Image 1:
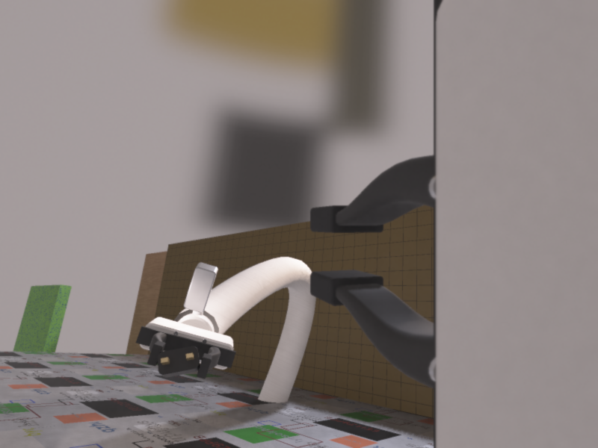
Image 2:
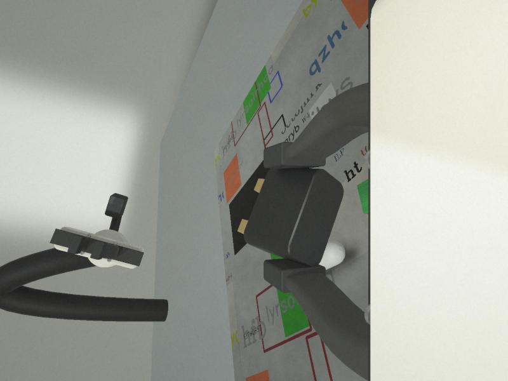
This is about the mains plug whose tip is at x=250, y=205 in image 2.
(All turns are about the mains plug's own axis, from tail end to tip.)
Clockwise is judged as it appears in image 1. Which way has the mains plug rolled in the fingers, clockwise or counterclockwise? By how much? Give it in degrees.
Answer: counterclockwise, 24 deg

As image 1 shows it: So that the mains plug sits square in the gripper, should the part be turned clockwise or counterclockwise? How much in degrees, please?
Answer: clockwise, 24 deg

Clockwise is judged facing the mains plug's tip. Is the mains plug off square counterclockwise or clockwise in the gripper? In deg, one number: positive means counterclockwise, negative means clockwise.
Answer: 24
